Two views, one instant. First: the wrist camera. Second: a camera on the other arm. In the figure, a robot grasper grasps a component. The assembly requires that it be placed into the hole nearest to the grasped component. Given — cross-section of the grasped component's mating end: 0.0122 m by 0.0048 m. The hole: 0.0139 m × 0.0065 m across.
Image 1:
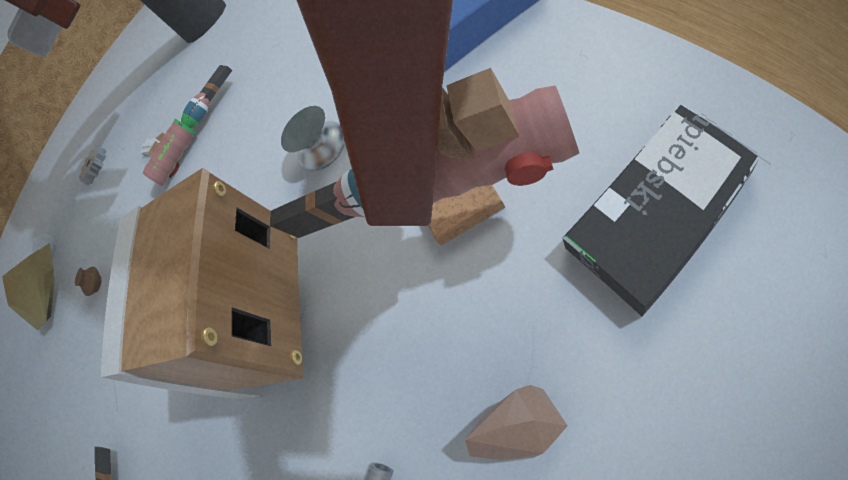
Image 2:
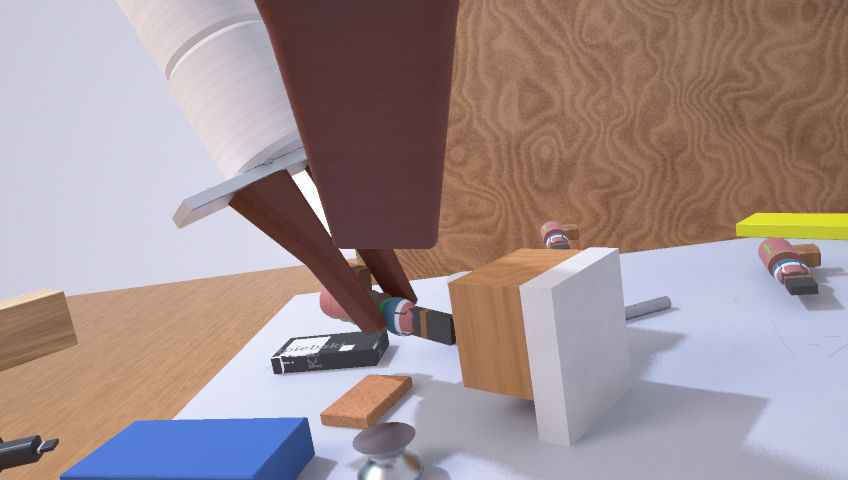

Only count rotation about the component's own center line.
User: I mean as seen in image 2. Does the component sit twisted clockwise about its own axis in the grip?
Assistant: Yes
